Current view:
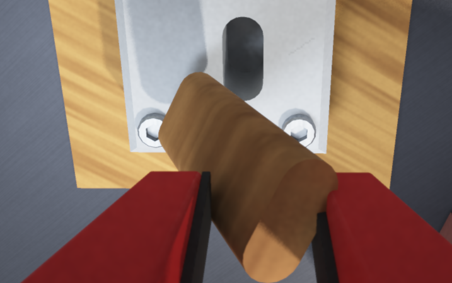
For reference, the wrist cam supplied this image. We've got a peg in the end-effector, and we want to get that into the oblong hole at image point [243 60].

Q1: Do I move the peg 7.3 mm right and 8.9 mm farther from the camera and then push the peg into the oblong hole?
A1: Not yet. That move goes the wrong way. Tilt the peg's back end 18.5° left and 10.2° farther from the camera, pivoting on its tip. Roll it 29.7° counterclockwise, as seen from its back end. Move the peg 7.3 mm right and 8.9 mm closer to the camera. Then guide it straight in.
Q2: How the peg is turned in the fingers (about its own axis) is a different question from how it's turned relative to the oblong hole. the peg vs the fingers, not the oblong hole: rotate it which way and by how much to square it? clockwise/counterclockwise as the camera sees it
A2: counterclockwise, 28.7°
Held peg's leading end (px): [188, 113]
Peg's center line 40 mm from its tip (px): [275, 206]
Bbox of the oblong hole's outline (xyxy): [222, 17, 263, 100]
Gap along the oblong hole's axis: 6.9 mm
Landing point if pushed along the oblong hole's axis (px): [192, 99]
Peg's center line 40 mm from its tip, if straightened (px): [149, 247]
